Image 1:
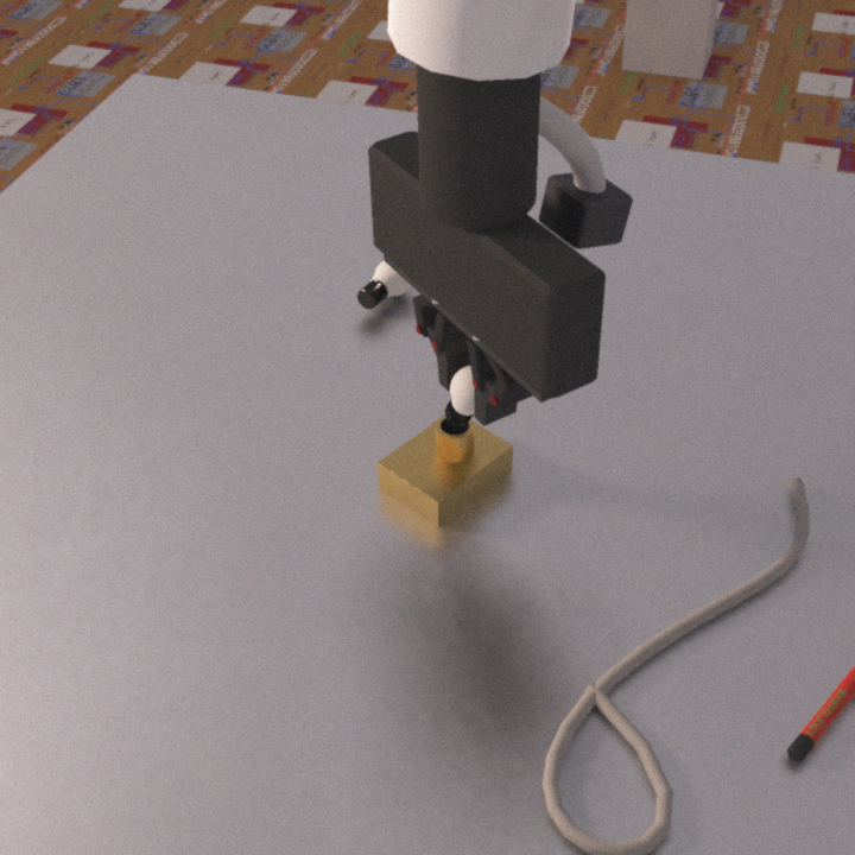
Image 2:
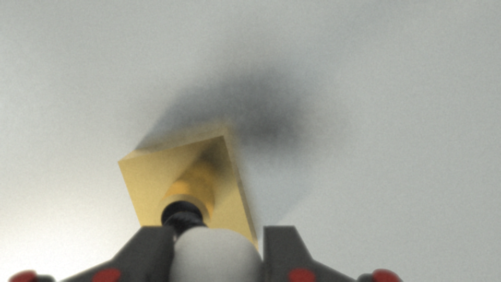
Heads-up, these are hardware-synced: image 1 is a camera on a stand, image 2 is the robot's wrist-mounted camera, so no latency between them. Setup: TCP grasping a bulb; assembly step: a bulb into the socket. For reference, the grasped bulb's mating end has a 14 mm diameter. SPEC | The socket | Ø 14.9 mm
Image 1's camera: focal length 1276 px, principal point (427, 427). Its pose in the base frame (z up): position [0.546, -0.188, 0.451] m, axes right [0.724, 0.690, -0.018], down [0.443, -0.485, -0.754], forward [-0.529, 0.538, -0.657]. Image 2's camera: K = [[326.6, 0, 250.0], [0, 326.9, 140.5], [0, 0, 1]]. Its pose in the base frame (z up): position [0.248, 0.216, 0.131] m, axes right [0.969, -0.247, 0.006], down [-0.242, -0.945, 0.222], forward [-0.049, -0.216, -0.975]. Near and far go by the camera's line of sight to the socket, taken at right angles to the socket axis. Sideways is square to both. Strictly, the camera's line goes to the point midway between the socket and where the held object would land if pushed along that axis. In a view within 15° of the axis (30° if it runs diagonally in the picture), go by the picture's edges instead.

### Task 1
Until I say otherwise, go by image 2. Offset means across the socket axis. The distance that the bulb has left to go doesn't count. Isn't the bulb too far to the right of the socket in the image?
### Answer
Yes
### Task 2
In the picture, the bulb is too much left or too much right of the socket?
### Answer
Too much right
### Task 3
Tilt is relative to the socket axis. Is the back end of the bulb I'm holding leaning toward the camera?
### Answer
Yes.
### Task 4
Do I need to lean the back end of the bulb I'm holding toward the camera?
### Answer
No.
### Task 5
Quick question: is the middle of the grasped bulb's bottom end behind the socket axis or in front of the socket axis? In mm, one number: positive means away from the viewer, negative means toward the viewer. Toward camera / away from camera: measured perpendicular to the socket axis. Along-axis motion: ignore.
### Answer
-1.1
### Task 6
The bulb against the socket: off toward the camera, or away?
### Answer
toward the camera
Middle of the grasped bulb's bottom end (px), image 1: (457, 414)
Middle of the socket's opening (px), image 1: (454, 425)
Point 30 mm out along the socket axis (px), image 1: (454, 379)
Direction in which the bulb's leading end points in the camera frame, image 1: [-0.27, 0.40, 0.88]
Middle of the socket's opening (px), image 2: (182, 220)
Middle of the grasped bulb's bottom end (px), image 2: (181, 230)
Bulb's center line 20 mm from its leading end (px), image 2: (204, 260)
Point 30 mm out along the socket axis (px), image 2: (159, 272)
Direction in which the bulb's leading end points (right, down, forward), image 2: [-0.49, -0.16, 0.86]
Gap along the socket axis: 8.5 mm
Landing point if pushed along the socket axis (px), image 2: (186, 218)
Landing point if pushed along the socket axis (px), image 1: (457, 426)
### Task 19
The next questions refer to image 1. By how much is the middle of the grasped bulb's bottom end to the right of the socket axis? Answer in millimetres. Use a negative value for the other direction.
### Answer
+1.3
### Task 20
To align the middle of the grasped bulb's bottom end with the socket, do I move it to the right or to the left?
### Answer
Left
